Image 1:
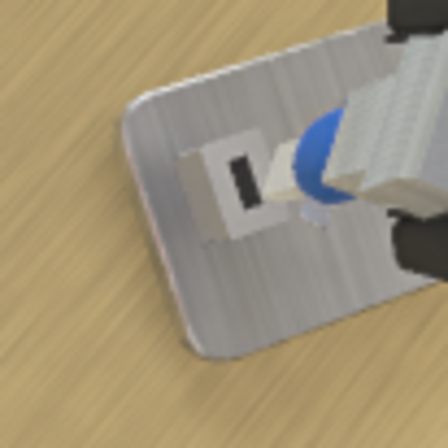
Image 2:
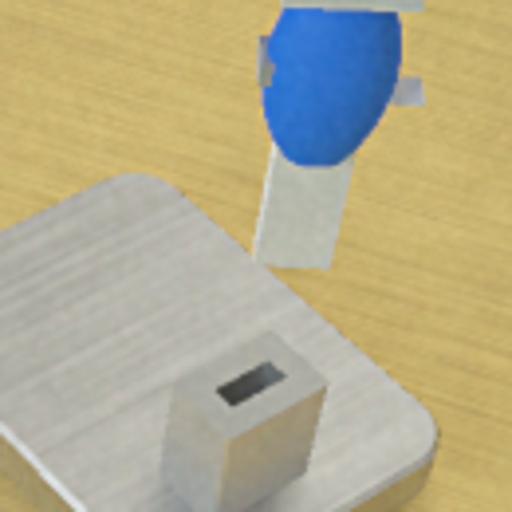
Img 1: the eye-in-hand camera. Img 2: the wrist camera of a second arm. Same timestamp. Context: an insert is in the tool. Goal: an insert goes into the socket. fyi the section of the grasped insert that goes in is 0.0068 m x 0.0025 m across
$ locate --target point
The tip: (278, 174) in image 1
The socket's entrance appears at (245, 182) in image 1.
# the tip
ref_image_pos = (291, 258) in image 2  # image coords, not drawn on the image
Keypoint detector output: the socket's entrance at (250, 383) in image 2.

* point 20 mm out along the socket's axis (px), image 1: (294, 167)
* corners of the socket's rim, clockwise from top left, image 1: (227, 160), (246, 154), (263, 204), (244, 211)
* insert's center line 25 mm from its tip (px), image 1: (351, 153)
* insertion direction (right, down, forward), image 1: [-0.37, 0.12, 0.92]
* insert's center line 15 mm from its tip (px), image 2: (317, 129)
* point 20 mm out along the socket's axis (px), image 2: (281, 234)
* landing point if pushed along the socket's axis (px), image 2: (262, 393)
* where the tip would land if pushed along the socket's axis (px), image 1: (234, 187)
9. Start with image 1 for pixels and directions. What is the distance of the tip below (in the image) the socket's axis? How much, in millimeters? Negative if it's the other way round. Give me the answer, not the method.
+0.2
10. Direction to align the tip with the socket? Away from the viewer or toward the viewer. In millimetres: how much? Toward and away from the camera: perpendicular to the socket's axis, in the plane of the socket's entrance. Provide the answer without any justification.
1.6 mm away
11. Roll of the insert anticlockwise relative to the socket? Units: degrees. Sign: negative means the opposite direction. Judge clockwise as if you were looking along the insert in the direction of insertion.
-38.8
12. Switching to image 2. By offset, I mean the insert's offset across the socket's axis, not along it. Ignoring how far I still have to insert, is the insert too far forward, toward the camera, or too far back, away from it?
It's too far forward.
